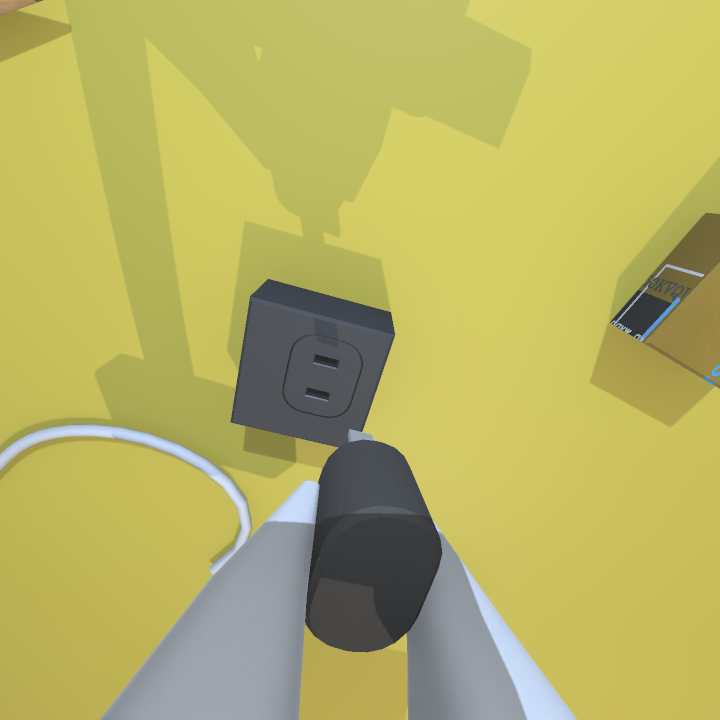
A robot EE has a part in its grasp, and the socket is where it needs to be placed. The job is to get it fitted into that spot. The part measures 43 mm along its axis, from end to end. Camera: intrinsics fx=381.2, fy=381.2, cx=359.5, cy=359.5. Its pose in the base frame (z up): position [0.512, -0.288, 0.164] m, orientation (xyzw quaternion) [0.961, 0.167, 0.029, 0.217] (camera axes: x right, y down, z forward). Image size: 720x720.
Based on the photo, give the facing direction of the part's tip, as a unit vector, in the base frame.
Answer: [-0.04, -0.21, -0.98]

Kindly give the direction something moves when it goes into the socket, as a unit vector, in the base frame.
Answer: [0.00, 0.00, -1.00]

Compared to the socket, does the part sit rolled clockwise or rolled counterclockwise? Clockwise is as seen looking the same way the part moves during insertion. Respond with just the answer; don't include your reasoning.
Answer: Clockwise

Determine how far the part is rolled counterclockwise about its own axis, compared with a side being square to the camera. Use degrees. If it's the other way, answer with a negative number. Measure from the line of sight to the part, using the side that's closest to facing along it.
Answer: -25

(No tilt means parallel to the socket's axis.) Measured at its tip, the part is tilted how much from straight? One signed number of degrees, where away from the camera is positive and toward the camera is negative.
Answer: +12°

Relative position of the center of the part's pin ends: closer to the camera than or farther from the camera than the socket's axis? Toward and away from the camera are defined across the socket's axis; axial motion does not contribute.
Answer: Farther

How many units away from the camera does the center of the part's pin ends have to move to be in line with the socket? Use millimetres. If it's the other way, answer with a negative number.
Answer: -5.6

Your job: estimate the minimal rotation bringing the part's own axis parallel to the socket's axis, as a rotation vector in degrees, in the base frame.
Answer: [12, -2, 0]

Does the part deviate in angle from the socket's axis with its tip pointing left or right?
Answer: Left

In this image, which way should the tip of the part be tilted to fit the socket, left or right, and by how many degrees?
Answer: Right, 5 degrees
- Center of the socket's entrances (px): (321, 378)
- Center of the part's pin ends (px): (352, 454)
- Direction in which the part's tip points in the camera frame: [-0.09, -0.25, 0.96]

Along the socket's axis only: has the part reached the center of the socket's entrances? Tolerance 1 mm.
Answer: No
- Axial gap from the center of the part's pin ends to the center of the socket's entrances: 29.7 mm
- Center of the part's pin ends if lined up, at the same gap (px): (309, 432)
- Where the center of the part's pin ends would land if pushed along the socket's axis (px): (355, 397)
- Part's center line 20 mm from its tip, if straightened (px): (349, 513)
